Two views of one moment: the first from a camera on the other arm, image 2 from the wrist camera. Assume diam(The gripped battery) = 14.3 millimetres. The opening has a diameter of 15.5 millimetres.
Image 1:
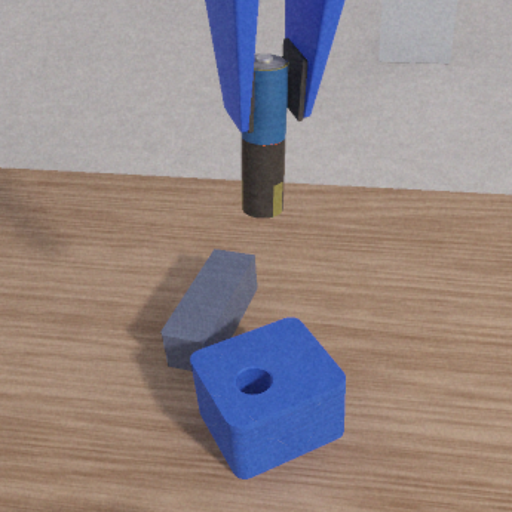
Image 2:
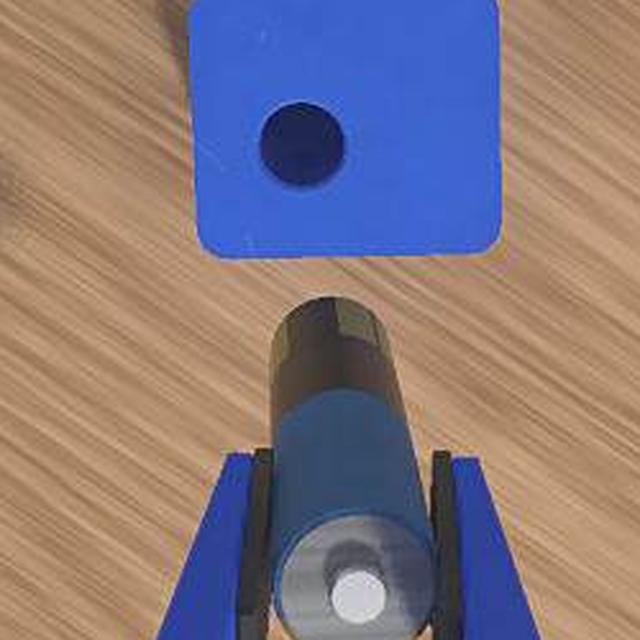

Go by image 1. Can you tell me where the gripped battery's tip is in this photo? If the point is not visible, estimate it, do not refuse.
(262, 208)
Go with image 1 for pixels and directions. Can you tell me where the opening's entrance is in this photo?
(253, 380)
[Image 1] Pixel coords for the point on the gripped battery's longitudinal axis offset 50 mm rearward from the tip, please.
(264, 61)
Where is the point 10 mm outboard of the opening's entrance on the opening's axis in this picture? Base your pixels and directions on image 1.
(252, 363)
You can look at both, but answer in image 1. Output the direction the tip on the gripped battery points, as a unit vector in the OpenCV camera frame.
[-0.03, 0.77, 0.64]
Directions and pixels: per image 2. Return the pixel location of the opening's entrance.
(301, 145)
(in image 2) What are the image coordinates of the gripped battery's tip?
(330, 352)
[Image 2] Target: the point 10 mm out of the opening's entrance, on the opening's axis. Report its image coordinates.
(298, 159)
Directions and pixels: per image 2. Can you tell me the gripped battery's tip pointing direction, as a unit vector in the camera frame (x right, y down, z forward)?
[-0.07, -0.14, 0.99]
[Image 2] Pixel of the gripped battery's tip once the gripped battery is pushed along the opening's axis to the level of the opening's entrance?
(344, 169)
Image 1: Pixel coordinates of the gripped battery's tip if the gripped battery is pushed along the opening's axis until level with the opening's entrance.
(274, 380)
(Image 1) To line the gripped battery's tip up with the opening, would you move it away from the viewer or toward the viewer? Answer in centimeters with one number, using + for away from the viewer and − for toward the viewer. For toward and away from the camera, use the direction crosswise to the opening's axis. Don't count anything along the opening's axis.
0.1
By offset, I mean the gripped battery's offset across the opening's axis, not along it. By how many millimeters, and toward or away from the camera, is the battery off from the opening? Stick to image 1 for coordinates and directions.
1 mm toward the camera.
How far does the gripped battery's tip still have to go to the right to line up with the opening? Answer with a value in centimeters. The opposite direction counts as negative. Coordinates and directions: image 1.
-0.9
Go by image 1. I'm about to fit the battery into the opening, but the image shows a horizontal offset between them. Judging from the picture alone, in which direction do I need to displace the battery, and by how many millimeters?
Left, 9 mm.
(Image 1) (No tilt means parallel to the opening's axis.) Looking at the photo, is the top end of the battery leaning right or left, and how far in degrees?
Right, 4°
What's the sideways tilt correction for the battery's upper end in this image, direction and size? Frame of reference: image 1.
Left, 4°
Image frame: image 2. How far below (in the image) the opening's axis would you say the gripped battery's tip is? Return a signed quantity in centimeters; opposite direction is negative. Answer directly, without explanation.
0.4
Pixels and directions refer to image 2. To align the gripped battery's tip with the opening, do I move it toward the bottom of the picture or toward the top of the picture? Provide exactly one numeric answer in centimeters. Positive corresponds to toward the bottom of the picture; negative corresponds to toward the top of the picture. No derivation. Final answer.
-0.4
